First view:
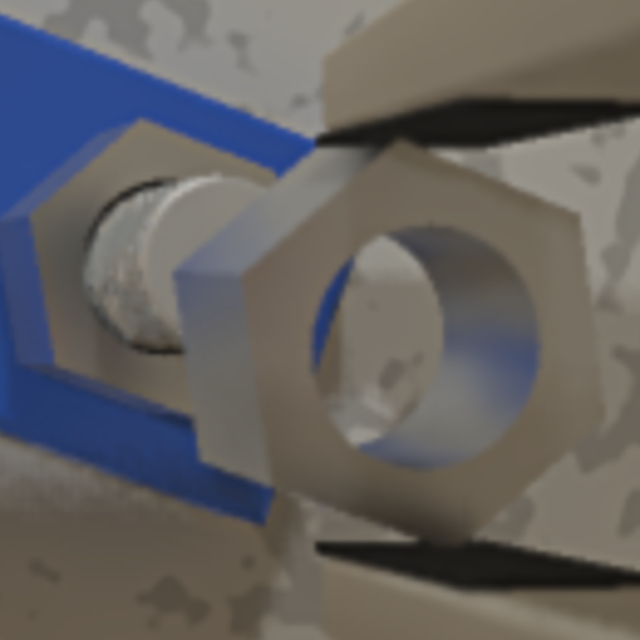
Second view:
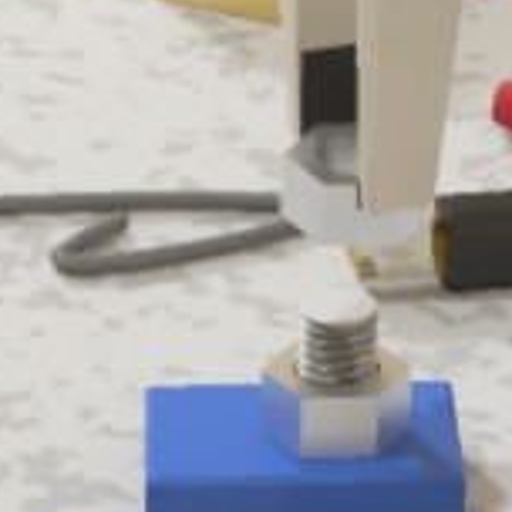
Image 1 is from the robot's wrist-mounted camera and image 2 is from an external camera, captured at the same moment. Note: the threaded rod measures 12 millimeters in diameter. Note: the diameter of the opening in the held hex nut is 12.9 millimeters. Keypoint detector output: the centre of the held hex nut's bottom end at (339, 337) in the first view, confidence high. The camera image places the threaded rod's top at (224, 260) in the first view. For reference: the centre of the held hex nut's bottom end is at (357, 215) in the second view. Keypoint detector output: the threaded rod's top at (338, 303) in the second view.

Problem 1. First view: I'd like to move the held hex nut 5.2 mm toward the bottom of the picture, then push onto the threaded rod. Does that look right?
Not yet. That move goes the wrong way. Tilt the held hex nut's tail end 3 degrees toward the top of the picture, pivoting on its leading end. Move the held hex nut 5.2 mm toward the top of the picture. Then slide it straight on.
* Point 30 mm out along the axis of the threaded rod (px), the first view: (455, 233)
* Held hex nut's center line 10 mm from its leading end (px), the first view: (425, 347)
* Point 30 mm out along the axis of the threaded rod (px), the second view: (344, 118)
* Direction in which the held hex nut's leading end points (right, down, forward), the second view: [-0.11, 0.91, 0.39]
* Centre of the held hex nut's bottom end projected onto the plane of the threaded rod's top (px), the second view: (354, 317)
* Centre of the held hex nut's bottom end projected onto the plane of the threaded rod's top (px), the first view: (227, 338)
